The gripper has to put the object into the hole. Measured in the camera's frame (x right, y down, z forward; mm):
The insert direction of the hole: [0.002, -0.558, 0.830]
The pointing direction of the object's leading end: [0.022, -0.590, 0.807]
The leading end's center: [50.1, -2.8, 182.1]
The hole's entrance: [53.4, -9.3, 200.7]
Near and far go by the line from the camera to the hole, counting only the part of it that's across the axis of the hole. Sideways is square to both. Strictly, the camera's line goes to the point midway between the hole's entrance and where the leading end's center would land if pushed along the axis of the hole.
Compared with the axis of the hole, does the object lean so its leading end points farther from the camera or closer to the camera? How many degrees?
closer, 2°
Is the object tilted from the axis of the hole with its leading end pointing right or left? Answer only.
right
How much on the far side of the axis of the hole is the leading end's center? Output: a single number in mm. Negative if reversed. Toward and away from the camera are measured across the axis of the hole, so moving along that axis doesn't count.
-5.9
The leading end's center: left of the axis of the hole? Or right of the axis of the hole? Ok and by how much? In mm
left, 0.7 mm
